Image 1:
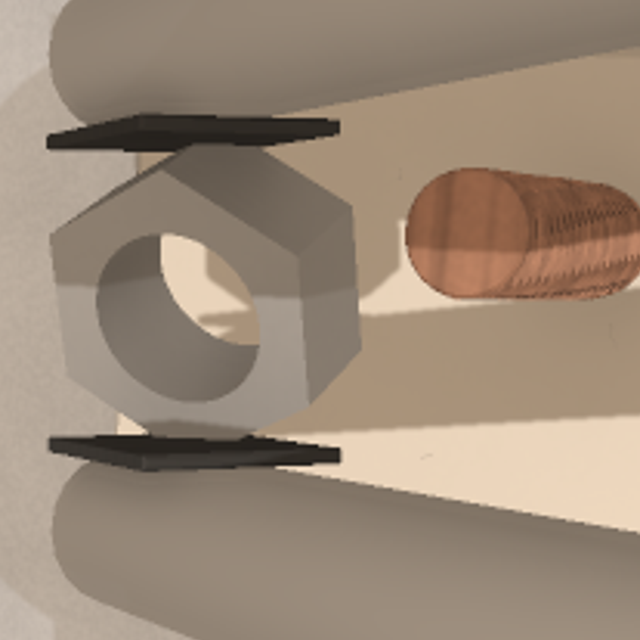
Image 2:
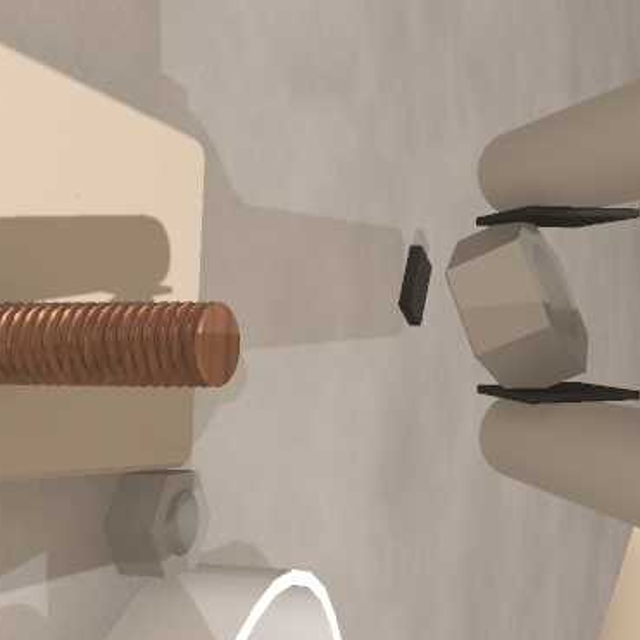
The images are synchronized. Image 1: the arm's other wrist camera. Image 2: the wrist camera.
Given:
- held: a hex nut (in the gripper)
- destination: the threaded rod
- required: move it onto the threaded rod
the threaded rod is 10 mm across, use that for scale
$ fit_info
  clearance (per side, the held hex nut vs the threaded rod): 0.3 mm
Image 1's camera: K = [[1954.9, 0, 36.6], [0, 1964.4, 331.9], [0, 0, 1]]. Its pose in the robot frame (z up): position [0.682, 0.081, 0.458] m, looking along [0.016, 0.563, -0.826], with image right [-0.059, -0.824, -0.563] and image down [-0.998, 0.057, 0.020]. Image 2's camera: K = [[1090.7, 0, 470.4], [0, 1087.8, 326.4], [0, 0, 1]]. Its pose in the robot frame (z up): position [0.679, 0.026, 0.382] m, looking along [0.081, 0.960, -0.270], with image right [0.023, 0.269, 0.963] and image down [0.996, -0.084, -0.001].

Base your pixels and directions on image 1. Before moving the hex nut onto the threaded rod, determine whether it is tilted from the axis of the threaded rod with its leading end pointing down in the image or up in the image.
up
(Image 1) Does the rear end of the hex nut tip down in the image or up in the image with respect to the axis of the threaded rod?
down
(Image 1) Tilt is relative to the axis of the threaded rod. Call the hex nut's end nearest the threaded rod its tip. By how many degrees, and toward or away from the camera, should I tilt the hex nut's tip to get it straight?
2.8 degrees, toward the camera.
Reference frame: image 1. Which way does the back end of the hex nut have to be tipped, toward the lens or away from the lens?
Away from the lens
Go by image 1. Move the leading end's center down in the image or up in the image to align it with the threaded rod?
up
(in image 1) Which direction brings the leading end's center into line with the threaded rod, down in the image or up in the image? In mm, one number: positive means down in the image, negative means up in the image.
-2.7
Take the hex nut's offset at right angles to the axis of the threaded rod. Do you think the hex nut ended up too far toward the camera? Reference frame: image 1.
No
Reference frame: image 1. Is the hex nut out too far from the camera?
Yes
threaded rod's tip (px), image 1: [464, 233]
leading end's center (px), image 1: [237, 266]
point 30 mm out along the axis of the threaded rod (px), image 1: [275, 222]
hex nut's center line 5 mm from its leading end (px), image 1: [202, 296]
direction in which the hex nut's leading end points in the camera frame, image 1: [0.50, -0.39, 0.77]
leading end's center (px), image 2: [483, 320]
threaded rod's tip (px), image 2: [221, 344]
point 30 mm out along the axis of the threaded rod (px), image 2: [479, 345]
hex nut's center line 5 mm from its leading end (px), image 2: [525, 302]
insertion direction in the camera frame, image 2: [-0.96, 0.00, 0.27]
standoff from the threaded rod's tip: 29.8 mm
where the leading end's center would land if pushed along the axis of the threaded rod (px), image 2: [232, 321]
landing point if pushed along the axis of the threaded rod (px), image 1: [428, 269]
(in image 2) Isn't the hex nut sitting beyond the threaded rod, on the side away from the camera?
Yes
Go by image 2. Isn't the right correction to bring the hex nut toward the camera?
Yes
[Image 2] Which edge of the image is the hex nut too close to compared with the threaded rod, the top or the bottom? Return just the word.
top
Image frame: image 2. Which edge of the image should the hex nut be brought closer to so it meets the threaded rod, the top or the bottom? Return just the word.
bottom
